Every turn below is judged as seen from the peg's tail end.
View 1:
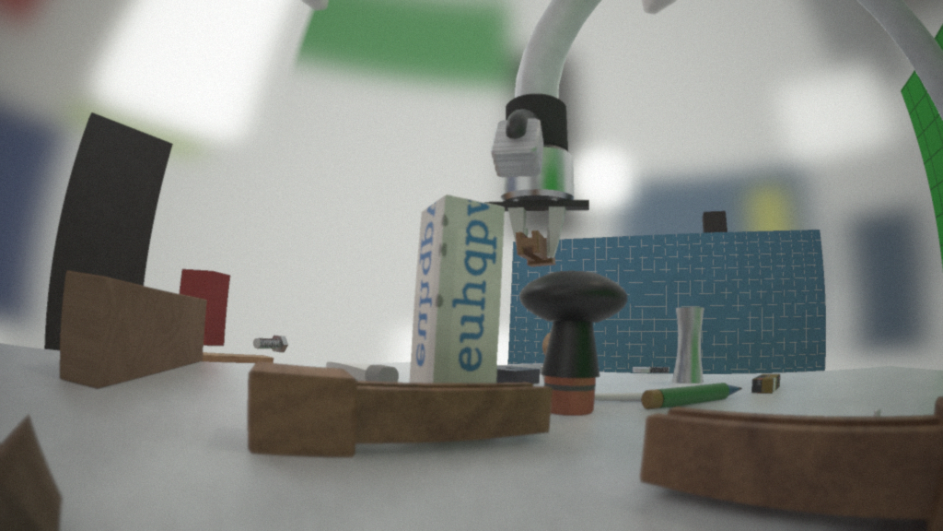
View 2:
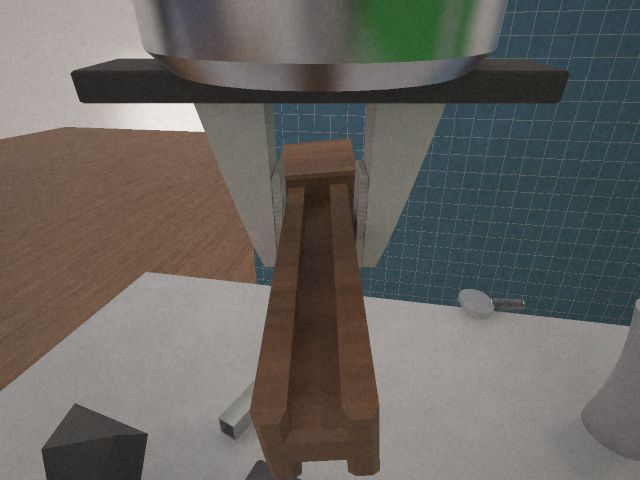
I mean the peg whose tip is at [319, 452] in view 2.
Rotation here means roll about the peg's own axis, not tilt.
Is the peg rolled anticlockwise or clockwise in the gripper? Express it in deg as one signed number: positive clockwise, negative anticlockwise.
5

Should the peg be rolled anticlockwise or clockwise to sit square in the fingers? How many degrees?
anticlockwise, 5 deg
